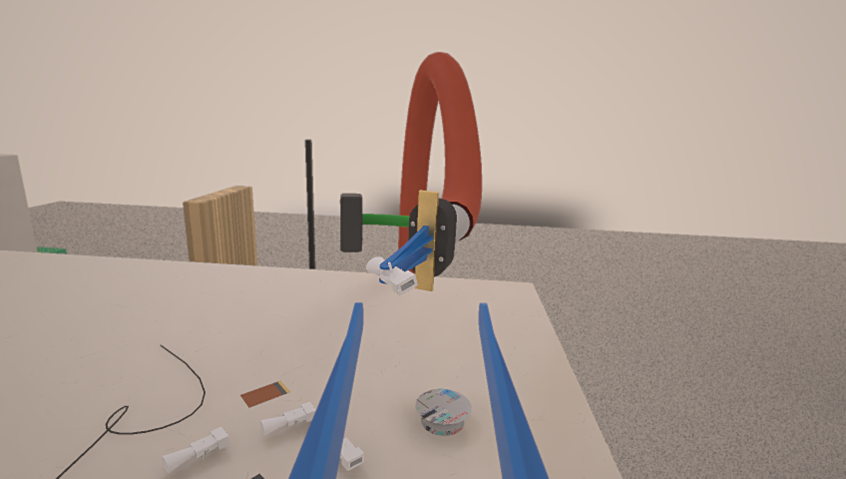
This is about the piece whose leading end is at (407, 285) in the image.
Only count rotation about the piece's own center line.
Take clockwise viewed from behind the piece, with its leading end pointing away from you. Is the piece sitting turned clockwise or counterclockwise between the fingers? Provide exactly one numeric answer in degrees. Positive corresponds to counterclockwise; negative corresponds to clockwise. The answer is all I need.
-19
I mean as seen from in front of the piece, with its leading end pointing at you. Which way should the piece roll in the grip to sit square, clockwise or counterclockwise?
Clockwise
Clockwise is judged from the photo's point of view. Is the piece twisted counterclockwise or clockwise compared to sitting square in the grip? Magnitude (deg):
Counterclockwise, 19°
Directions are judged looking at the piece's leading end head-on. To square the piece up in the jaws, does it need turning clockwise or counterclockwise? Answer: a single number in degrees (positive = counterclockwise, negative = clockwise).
-19
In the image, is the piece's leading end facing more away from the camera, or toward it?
Toward
